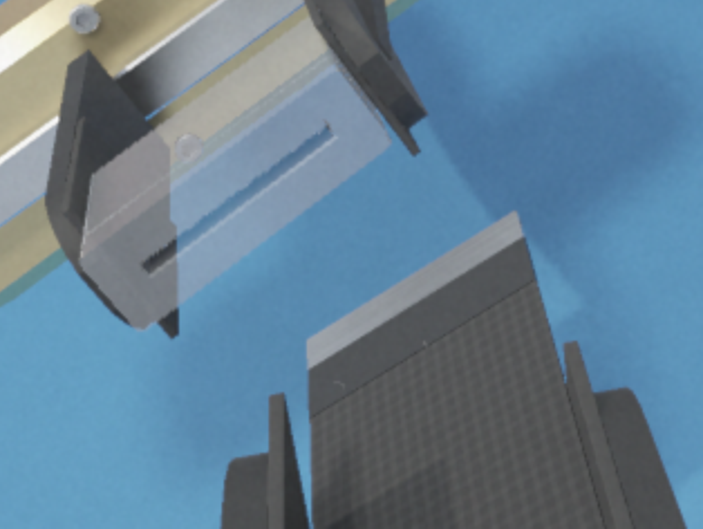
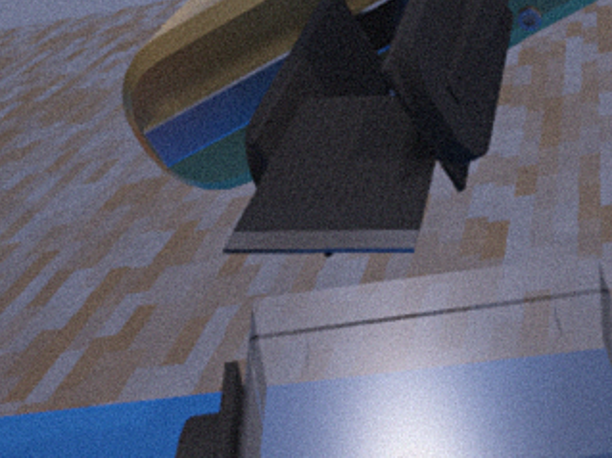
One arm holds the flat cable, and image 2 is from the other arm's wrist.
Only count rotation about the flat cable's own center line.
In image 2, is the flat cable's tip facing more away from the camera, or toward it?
Toward

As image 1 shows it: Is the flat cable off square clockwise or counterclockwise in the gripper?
Counterclockwise
